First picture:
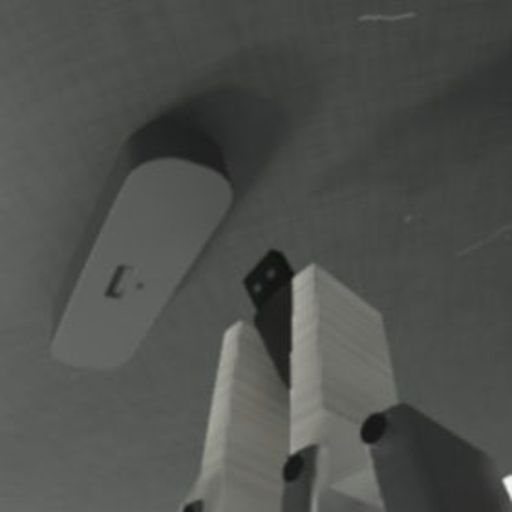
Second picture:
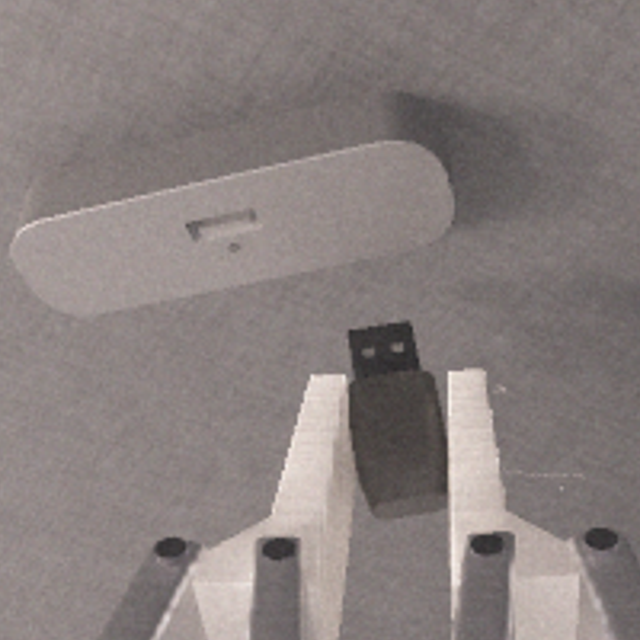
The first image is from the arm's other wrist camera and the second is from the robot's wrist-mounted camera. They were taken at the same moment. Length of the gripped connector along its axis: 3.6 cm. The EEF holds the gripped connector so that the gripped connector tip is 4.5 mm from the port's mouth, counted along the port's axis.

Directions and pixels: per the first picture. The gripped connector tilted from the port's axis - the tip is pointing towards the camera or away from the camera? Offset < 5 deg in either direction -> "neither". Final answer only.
neither
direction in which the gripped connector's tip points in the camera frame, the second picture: [-0.16, -0.76, 0.63]
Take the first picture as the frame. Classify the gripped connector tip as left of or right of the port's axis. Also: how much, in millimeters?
right, 36 mm
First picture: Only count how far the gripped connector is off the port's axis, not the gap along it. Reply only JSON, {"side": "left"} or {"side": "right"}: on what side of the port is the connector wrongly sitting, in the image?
{"side": "right"}
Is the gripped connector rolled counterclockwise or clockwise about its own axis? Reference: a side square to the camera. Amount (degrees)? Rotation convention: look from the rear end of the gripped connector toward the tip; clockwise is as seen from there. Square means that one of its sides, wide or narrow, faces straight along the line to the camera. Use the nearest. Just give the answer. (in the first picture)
counterclockwise, 31 deg
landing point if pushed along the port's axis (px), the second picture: [378, 313]
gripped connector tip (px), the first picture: [262, 266]
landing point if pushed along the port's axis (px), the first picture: [258, 253]
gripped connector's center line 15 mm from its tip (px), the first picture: [285, 312]
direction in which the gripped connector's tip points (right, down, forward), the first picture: [-0.40, -0.74, 0.54]
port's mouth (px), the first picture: [120, 282]
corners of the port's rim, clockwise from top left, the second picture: [184, 223], [252, 208], [262, 228], [194, 243]
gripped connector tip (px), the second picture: [379, 331]
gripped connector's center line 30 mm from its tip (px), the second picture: [405, 474]
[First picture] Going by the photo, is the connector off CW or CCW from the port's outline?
It's off 9° CW.
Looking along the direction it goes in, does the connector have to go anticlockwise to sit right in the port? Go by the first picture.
Yes
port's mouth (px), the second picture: [223, 226]
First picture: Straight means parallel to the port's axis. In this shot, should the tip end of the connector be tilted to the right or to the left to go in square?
It should be tilted to the right.
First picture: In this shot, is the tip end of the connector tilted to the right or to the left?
It's tilted to the left.
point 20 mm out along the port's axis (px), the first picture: [125, 348]
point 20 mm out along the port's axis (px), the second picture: [215, 312]
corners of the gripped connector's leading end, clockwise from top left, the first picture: [270, 247], [283, 252], [253, 284], [241, 280]
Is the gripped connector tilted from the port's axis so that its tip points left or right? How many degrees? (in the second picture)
left, 6 deg
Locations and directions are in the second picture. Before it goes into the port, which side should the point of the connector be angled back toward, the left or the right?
It should be angled back toward the right.
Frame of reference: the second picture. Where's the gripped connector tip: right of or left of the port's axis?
right
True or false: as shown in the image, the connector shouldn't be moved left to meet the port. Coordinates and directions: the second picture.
False
